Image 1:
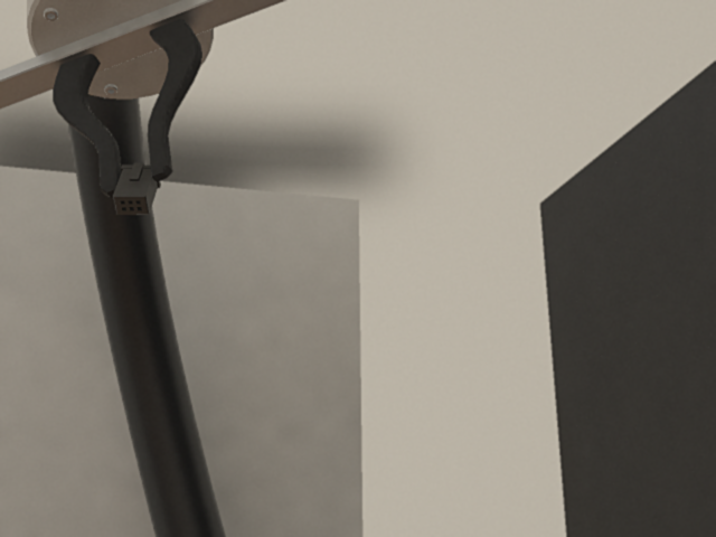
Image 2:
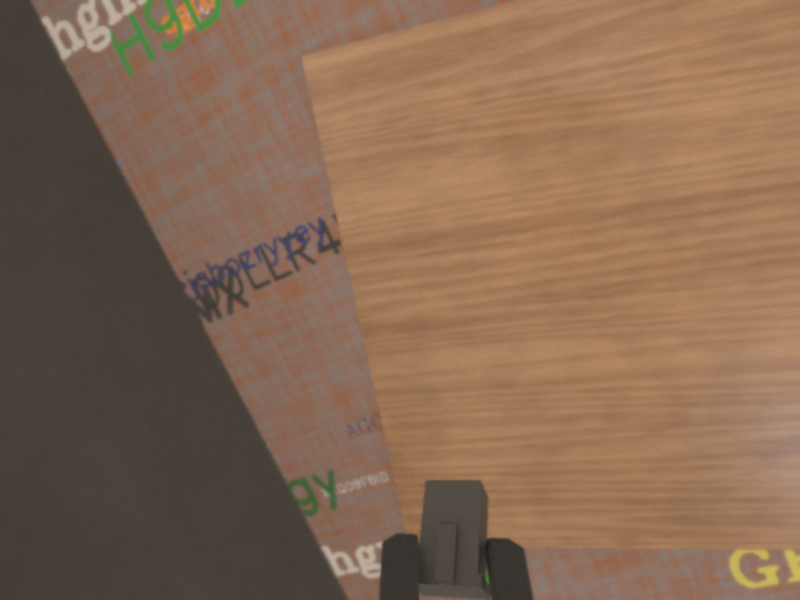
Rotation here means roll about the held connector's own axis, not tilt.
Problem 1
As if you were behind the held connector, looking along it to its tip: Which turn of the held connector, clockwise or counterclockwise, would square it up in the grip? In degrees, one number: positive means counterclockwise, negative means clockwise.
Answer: -19

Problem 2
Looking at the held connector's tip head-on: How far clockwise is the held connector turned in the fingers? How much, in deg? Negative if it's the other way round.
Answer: 19

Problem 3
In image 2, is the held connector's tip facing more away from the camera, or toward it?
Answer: away

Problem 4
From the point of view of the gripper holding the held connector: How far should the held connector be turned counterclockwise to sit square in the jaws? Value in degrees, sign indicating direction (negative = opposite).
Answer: -19

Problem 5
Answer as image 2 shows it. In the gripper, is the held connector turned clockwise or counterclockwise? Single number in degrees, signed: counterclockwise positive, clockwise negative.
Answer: 19
